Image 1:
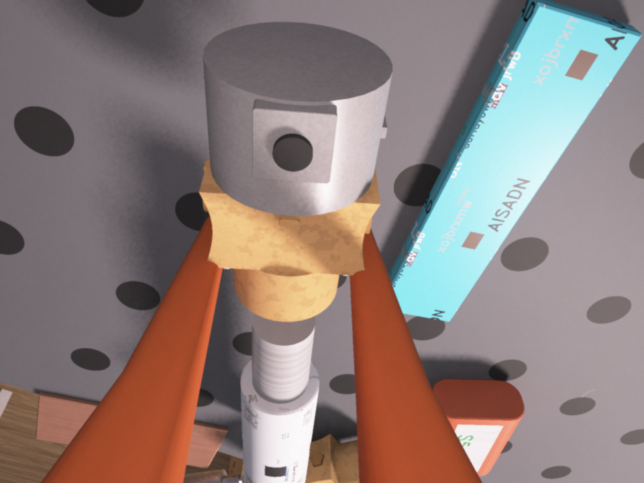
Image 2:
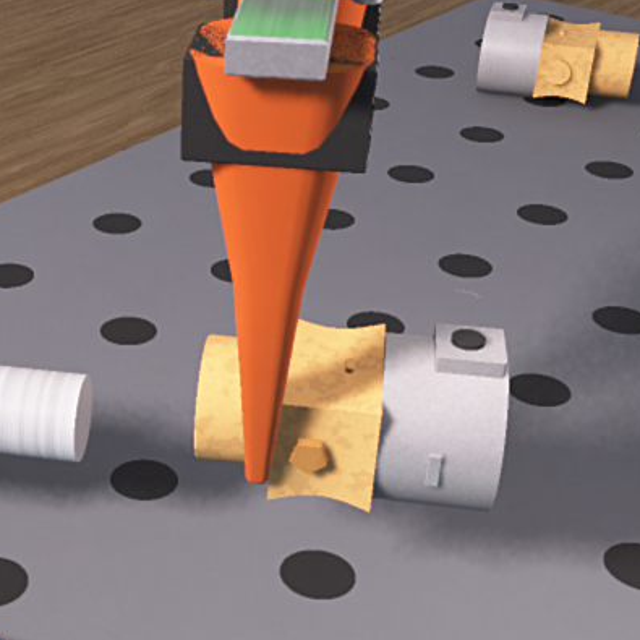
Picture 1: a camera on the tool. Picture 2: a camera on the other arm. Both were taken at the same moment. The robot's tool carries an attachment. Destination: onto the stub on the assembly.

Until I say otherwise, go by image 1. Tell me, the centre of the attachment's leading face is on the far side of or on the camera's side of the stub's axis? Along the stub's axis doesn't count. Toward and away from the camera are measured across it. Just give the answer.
camera's side
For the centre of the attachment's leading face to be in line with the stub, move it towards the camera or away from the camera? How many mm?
away, 8.8 mm
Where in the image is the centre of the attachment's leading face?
(286, 282)
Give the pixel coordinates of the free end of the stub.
(283, 319)
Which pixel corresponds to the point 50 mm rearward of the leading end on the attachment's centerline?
(297, 94)
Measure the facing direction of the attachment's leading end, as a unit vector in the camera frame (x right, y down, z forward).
[-0.09, 0.74, 0.67]
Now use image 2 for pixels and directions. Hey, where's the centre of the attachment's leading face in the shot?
(203, 396)
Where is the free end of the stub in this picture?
(83, 418)
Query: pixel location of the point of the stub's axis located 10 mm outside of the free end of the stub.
(129, 423)
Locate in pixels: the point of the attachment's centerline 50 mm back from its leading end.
(457, 423)
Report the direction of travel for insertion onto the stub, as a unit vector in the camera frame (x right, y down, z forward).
[-0.98, -0.10, 0.19]
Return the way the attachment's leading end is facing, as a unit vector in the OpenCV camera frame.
[-0.98, -0.10, 0.19]
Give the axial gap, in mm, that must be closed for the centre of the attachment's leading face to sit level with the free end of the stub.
25.1 mm
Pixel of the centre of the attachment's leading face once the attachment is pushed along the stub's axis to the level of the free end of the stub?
(82, 383)
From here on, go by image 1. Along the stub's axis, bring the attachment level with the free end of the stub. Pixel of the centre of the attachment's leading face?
(282, 344)
